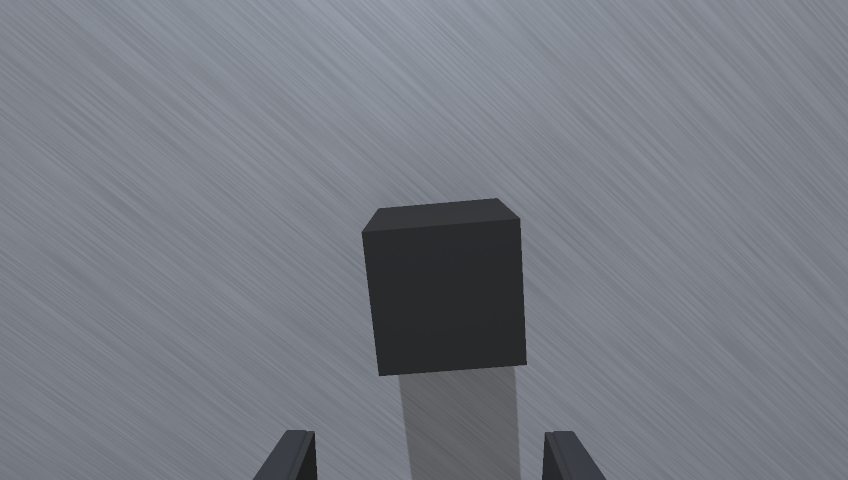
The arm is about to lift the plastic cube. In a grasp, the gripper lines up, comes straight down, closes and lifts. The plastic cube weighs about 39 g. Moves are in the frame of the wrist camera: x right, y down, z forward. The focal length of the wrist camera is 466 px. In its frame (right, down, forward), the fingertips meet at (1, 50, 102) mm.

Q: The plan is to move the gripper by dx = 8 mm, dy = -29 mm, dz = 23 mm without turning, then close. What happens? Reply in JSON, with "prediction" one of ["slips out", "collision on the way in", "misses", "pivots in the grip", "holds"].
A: {"prediction": "holds"}

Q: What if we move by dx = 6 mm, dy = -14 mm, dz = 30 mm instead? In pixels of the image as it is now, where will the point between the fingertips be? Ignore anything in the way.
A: (447, 367)
